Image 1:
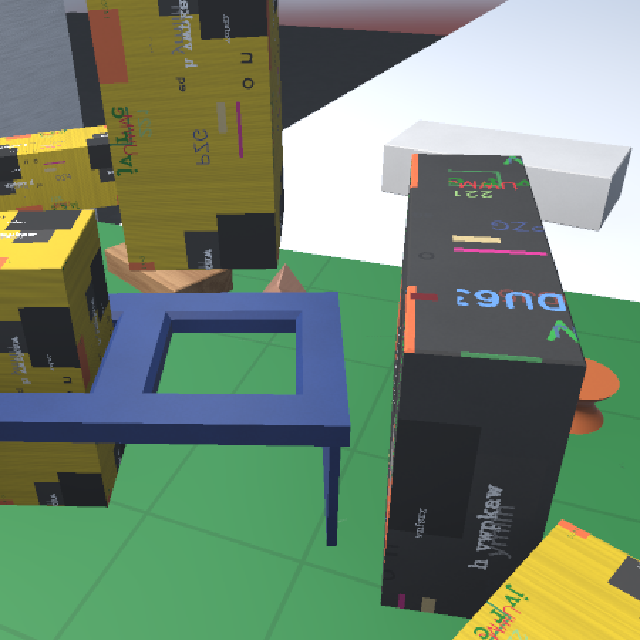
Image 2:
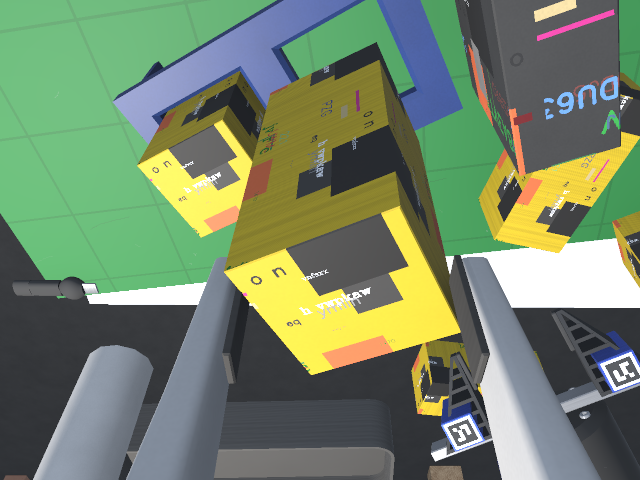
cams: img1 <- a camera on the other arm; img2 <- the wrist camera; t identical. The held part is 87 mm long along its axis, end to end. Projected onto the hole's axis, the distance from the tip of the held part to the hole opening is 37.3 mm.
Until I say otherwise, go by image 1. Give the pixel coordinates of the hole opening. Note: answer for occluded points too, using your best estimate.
(227, 349)
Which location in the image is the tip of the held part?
(212, 238)
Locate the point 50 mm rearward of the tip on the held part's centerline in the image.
(194, 48)
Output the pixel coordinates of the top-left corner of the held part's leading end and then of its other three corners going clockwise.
(157, 211), (284, 208), (277, 269), (129, 271)
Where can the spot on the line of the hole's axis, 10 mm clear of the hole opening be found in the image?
(226, 321)
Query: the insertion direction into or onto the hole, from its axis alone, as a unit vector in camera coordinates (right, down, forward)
[0.06, 0.84, 0.54]
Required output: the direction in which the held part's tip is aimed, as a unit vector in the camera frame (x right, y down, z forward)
[0.08, 0.84, 0.54]
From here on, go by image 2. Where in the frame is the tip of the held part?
(346, 117)
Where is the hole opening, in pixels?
(349, 72)
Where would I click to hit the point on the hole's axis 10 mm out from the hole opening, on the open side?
(350, 82)
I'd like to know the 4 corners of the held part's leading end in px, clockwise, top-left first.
(270, 92), (376, 41), (418, 141), (322, 180)
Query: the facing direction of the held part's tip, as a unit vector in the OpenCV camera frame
[0.02, -0.64, 0.77]
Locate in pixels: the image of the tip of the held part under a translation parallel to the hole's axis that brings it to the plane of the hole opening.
(344, 76)
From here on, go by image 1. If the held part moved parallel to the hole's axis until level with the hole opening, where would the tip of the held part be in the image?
(219, 350)
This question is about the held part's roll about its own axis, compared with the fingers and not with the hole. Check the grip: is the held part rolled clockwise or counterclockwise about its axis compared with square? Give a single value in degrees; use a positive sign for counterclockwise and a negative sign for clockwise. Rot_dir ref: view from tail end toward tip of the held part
26
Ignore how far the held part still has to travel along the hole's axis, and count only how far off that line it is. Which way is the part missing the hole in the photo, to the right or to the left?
It's missing it to the left.
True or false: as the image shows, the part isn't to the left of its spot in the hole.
False
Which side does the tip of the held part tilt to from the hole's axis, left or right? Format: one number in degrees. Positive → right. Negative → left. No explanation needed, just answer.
1
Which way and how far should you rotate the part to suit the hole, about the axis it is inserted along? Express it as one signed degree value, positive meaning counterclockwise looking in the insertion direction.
+2°
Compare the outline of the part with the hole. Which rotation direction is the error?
Clockwise
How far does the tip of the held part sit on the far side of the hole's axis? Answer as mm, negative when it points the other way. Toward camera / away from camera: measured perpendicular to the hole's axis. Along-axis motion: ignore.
0
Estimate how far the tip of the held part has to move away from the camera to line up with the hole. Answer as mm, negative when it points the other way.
0
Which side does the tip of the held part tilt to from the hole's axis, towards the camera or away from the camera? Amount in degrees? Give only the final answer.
0°
